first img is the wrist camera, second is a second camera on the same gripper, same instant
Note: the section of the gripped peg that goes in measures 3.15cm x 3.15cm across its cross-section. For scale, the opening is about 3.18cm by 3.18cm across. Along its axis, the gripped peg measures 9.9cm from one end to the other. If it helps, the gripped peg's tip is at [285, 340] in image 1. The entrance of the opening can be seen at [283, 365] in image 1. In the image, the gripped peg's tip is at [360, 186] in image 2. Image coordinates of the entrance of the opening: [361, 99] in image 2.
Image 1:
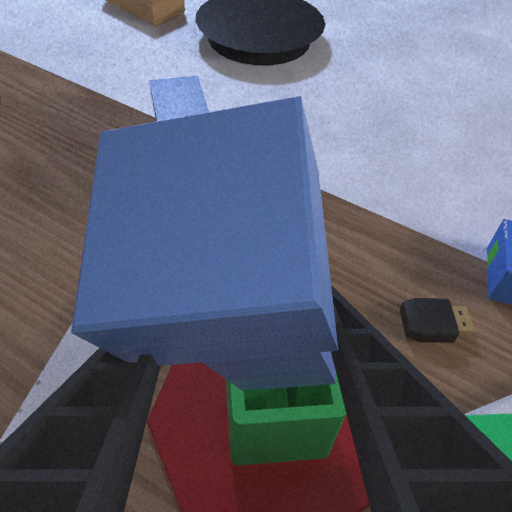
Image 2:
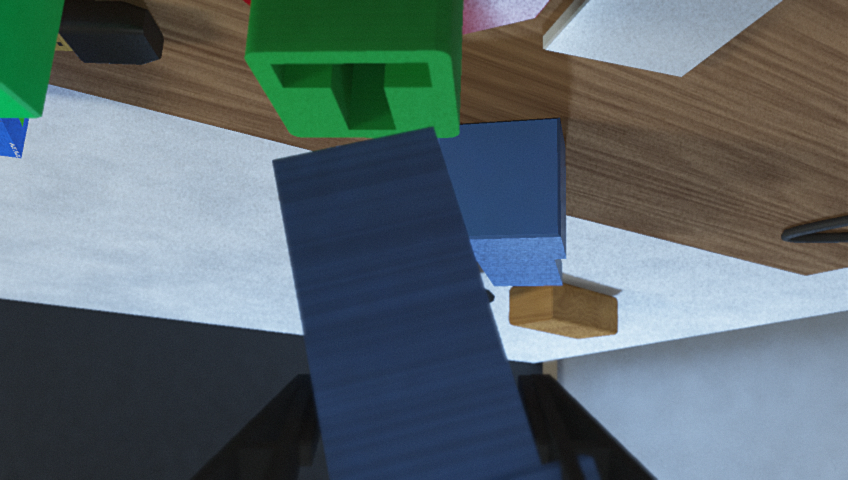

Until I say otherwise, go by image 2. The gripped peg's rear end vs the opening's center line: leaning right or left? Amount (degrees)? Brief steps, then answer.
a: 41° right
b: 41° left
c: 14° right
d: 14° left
Tip at [360, 186]
50 mm back along its center line: [416, 413]
If it were straight, that would be at [344, 433]
The difference has a component of 67.8 px right
At about 5.44 px/mm, that's 67.8 / 5.44 = 12.5 mm
Its rear end leans asin(12.5 / 50) = 14° that way, so its tip points left
Answer: c
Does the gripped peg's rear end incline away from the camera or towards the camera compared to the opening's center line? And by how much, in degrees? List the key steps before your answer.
If it were straight, the gripped peg would be seen about 70° from end-on
It's seen about 55° from end-on
Its rear end leans 70 - 55 = 15° towards the camera, so its tip points away from the camera
Answer: Towards, 15°
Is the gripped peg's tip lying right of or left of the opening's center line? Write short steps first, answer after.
Tip at [360, 186], opening at [361, 99]
Gap along the axis ≈ 20.4 mm
Pushed straight in, it lands at [366, 97]
Its miss has a component of 5.0 px right
Scale that way ≈ 4.65 px/mm
Offset = 5.0 / 4.65 = 1.1 mm
Answer: Right
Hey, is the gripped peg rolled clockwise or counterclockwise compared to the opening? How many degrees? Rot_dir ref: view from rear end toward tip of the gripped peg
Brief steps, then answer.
Across its tip, its midline runs from [288, 202] to [430, 171]
Matched to the opening, that would run from [290, 205] to [430, 168]
So it's rolled about 5° clockwise
Answer: Clockwise, 5°
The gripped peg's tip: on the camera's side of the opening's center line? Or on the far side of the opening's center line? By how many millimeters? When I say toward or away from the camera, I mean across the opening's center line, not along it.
Camera's side, 1.1 mm
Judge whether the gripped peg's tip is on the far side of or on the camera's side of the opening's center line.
Camera's side
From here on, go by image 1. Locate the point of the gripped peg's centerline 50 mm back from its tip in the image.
[252, 291]
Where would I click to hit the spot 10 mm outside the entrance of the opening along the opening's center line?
[286, 352]
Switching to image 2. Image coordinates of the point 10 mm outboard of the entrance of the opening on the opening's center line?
[358, 142]
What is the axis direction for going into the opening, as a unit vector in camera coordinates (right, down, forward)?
[0.04, -0.96, 0.28]
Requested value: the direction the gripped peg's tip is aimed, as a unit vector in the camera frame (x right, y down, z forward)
[-0.24, -0.84, 0.50]
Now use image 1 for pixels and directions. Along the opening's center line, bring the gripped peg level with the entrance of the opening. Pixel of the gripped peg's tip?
[280, 367]
